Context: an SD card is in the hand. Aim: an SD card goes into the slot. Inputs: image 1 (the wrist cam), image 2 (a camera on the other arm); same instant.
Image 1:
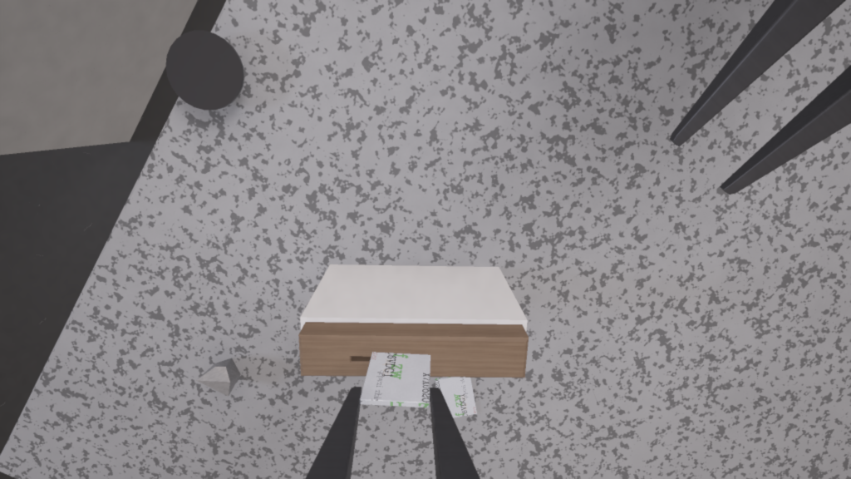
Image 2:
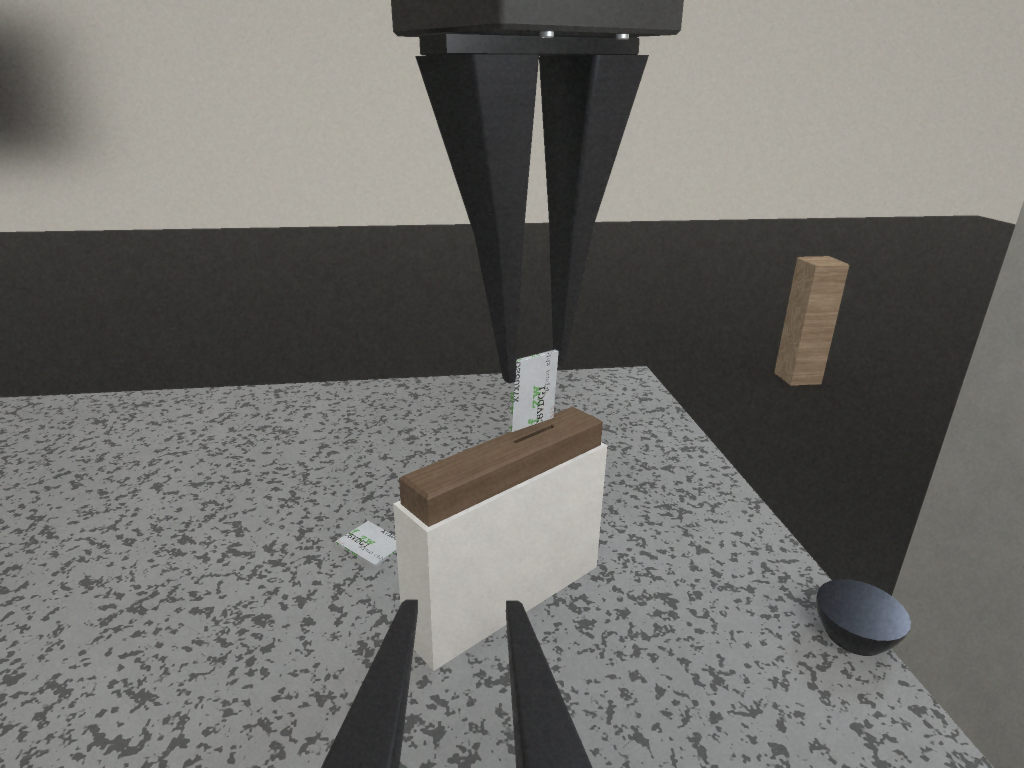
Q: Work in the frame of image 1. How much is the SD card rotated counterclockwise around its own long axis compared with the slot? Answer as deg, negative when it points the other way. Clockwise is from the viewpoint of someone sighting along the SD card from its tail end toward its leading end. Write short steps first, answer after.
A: Across its leading end, its midline runs from (372, 354) to (430, 357)
Matched to the slot, that would run from (372, 354) to (430, 356)
So it's rolled about 1° clockwise
Answer: -1

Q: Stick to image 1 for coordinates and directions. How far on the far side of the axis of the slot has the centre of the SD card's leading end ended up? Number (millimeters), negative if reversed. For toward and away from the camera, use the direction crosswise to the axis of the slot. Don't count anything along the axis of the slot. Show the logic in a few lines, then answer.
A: Image 1: leading end at (401, 355), slot at (378, 359)
Image 2: leading end at (531, 424), slot at (534, 433)
Let g be the gap along the axis, d the offset away from image 1's camera, and s the offset to the right in image 1
s ≈ 9.7 mm
In image 1 it looks -2.9 mm out along the axis: 0.52 g + 0.86 d - 0.04 s = -2.9
In image 2 it looks 3.8 mm out along the axis: 0.87 g + 0.38 d - 0.3 s = 3.8
Solving: g = 12.2 mm, d = -10.3 mm
Answer: -10.3

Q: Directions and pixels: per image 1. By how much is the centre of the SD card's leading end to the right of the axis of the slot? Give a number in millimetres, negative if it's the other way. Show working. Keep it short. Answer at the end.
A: Leading end at (401, 355), slot at (378, 359)
Gap along the axis ≈ 12.1 mm
Pushed straight in, it lands at (402, 341)
Its miss has a component of 22.0 px right
Scale that way ≈ 2.26 px/mm
Offset = 22.0 / 2.26 = 9.7 mm
Answer: 9.7

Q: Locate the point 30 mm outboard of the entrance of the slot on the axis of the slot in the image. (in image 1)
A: (371, 401)

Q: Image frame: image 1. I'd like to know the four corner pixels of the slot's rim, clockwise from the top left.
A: (350, 357), (405, 357), (405, 362), (350, 361)

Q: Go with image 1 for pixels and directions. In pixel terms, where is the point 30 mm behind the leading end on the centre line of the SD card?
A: (395, 400)

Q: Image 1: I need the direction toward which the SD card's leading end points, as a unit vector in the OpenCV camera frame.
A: [0.02, -0.27, 0.96]

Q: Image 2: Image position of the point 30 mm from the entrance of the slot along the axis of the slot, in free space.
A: (536, 373)

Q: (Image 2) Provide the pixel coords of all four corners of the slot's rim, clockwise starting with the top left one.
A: (512, 440), (551, 424), (554, 426), (516, 442)

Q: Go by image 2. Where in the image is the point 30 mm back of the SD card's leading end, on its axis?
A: (535, 359)

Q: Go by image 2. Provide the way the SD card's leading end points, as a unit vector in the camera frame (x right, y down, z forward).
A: [-0.04, 0.92, 0.39]

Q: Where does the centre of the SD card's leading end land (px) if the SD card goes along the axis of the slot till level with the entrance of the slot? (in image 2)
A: (530, 448)

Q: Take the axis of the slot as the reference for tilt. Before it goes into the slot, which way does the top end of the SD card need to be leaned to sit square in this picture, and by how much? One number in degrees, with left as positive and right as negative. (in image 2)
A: 2°

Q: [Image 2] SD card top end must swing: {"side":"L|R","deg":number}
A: {"side":"L","deg":2}
